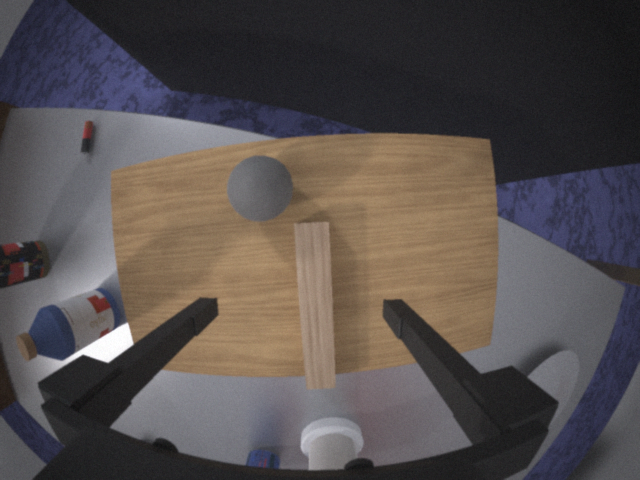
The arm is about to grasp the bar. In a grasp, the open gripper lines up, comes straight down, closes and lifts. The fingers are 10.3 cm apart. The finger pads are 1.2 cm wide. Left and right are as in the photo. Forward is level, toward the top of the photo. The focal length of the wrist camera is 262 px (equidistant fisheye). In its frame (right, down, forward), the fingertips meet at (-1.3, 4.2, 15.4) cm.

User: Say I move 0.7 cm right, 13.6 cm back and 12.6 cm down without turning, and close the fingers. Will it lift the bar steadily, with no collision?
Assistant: Yes

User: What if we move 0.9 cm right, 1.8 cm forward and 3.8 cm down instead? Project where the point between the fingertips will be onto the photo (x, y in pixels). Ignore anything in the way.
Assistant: (313, 269)

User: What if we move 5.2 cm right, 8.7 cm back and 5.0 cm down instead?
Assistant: (362, 378)

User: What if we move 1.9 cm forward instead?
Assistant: (298, 279)

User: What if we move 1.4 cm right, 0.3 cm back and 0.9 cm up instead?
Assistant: (322, 318)
